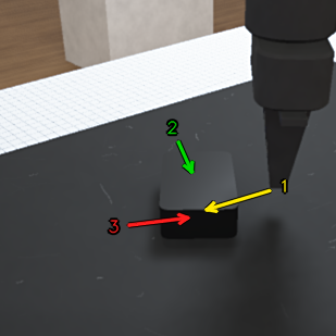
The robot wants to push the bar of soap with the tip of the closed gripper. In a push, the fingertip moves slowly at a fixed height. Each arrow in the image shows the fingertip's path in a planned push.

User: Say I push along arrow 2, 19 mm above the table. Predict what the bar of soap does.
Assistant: It slides along with almost no turn.
